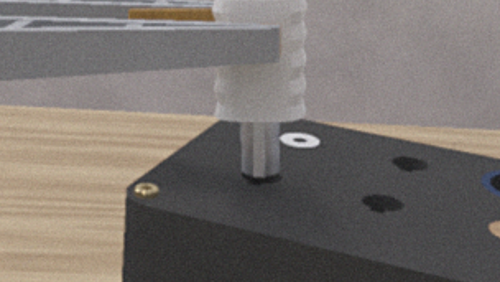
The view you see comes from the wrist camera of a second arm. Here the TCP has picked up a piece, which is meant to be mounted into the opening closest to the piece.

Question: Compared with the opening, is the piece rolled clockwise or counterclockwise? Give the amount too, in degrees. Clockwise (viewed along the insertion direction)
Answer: 15° counterclockwise

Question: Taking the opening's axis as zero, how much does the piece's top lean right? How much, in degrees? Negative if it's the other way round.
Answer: -6

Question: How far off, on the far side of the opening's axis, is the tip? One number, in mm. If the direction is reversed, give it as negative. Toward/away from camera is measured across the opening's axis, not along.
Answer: -8.0

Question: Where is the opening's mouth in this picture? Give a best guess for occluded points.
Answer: [261, 175]

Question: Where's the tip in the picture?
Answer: [260, 170]

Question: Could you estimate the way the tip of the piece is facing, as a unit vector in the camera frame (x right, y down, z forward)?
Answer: [0.02, 0.94, 0.33]

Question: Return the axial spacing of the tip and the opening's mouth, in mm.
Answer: 4.3

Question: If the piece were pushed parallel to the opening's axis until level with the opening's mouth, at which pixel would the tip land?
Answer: [258, 188]
